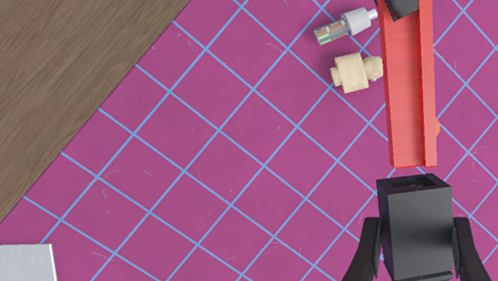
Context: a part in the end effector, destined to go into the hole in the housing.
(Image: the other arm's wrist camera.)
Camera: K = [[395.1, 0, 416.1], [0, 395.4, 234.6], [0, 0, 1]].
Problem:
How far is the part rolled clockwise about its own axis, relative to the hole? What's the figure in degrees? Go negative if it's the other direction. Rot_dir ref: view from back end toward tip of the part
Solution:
-3
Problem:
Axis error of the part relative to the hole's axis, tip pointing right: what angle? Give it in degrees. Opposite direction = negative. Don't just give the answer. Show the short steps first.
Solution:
Tip at (411,165)
30 mm back along its center line: (405,60)
If it were straight, that would be at (405,60)
The difference has a component of 0.2 px right
At about 3.57 px/mm, that's 0.2 / 3.57 = 0.1 mm
Its back end leans asin(0.1 / 30) = 0° that way
Answer: 0
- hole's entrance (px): (411,182)
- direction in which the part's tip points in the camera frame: [0.05, 0.92, 0.39]
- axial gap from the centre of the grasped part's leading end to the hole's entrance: 5.4 mm
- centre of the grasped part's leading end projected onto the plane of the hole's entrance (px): (412,182)
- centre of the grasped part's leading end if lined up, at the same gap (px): (410,165)
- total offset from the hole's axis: 0.2 mm
